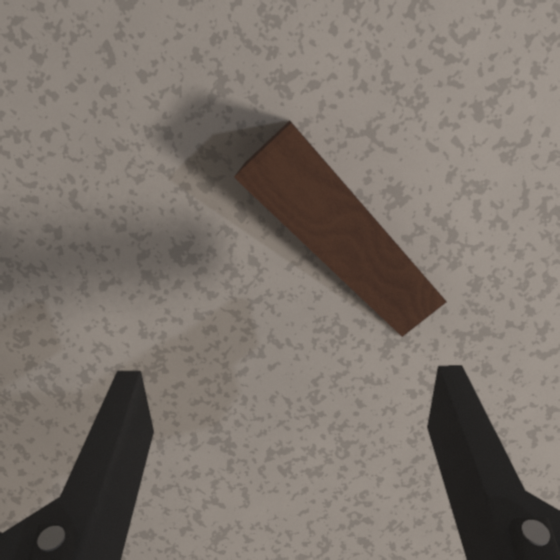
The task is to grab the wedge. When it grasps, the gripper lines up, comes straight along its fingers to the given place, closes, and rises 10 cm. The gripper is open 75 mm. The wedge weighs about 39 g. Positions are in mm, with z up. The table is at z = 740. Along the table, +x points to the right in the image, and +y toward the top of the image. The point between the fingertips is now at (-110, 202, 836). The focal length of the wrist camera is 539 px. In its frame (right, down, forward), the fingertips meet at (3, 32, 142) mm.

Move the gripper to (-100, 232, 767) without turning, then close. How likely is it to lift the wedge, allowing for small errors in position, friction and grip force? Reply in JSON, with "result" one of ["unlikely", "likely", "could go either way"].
{"result": "unlikely"}

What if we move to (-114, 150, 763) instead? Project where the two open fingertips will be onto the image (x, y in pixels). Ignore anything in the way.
(189, 421) and (367, 418)

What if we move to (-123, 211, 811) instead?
(122, 331) and (370, 327)

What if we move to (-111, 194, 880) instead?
(89, 558) and (483, 554)

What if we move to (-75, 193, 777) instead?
(281, 341) and (484, 338)
